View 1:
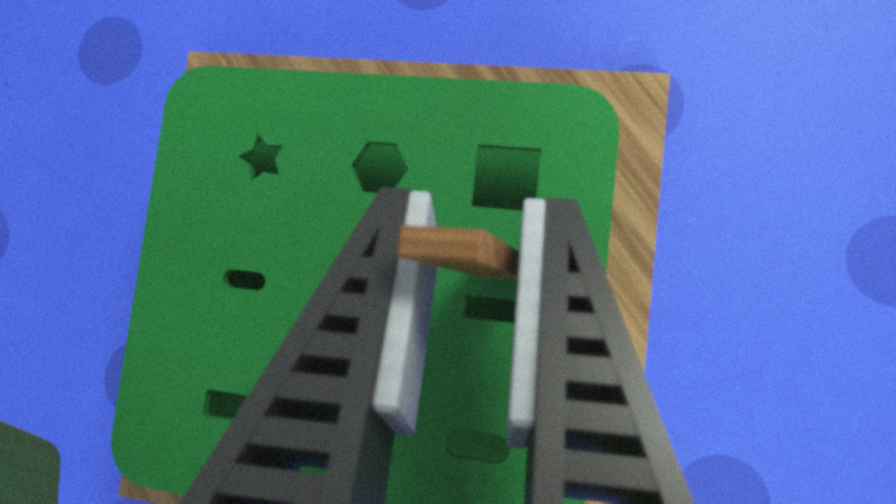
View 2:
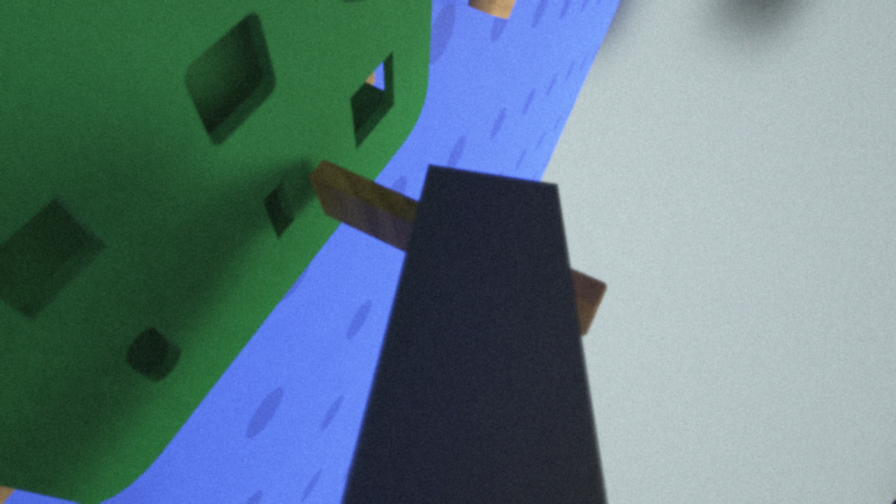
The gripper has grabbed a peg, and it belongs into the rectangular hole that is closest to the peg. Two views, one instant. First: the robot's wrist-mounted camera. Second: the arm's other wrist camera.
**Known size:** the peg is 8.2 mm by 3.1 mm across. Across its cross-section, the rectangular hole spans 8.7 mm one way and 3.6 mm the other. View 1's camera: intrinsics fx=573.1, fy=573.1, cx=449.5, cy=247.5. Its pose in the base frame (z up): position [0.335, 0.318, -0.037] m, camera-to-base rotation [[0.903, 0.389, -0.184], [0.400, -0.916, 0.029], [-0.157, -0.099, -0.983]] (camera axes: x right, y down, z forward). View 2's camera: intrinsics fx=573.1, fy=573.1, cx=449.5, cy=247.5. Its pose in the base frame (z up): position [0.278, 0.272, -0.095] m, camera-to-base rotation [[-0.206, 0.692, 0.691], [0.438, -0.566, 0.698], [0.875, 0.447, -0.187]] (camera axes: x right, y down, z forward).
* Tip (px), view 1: (506, 268)
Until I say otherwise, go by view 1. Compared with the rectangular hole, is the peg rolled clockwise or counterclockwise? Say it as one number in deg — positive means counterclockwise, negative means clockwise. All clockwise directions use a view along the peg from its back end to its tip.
2
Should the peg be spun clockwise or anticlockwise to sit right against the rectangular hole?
clockwise
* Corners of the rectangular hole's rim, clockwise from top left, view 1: (465, 294), (520, 301), (517, 323), (463, 317)
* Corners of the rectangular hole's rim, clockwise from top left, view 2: (282, 179), (294, 219), (277, 239), (263, 201)
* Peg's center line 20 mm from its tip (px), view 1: (479, 258)
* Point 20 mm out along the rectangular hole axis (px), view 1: (477, 310)
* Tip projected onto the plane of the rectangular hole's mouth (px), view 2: (313, 182)
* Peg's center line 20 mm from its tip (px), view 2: (456, 248)
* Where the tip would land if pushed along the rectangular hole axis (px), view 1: (507, 269)
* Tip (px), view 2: (322, 187)
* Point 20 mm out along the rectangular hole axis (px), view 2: (420, 285)
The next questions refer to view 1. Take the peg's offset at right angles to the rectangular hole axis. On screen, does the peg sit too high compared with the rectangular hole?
Yes
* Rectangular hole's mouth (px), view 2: (280, 211)
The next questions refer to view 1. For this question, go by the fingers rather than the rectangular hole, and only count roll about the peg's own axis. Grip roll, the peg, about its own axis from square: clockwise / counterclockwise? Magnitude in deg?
0°
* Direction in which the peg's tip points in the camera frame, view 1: [0.26, 0.10, 0.96]
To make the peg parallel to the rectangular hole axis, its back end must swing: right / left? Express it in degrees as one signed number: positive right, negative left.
6
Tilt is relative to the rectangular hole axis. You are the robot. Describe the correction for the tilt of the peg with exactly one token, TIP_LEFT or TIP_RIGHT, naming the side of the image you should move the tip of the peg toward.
TIP_LEFT
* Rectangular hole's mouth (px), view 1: (491, 309)
